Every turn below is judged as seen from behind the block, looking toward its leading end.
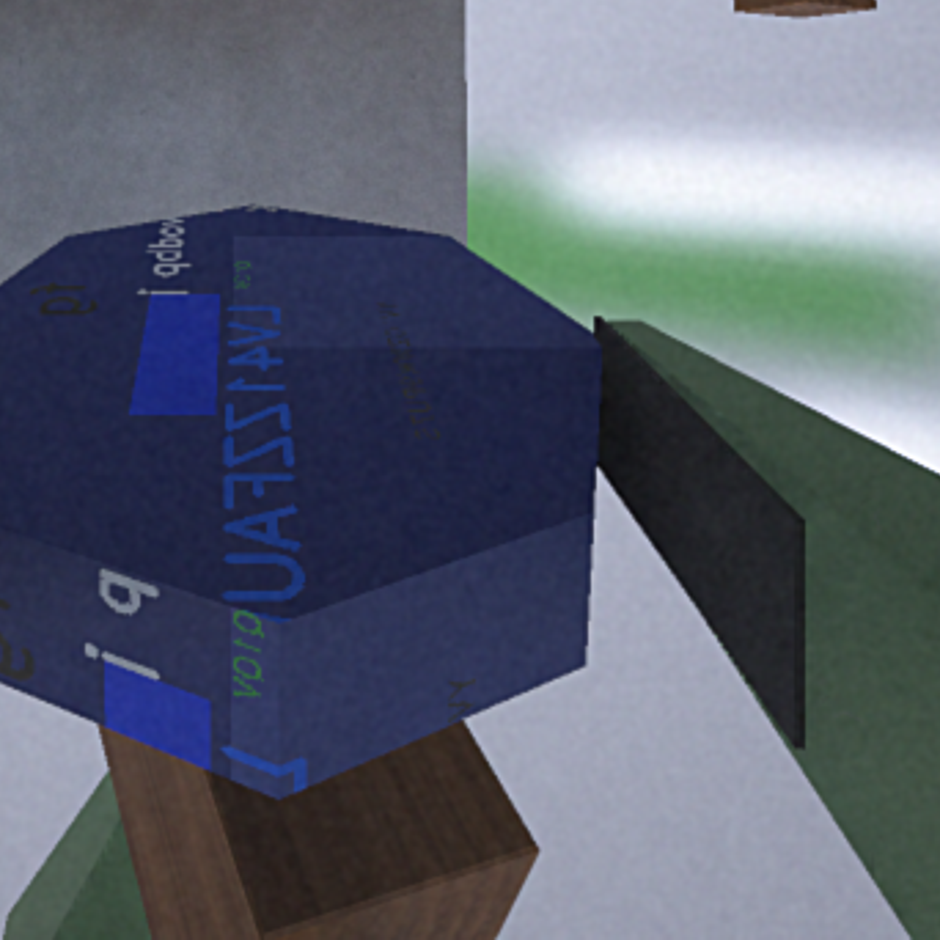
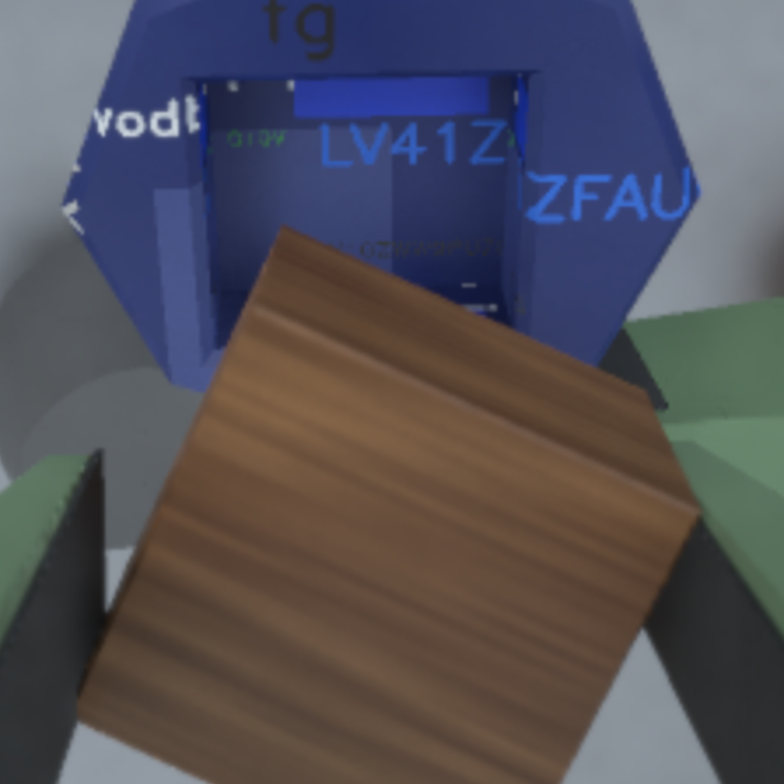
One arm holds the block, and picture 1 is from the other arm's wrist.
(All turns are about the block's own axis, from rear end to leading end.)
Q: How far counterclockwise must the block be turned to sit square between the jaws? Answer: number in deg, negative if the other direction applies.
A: +25.4
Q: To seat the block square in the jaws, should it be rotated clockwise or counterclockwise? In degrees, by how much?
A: 25.4° counterclockwise
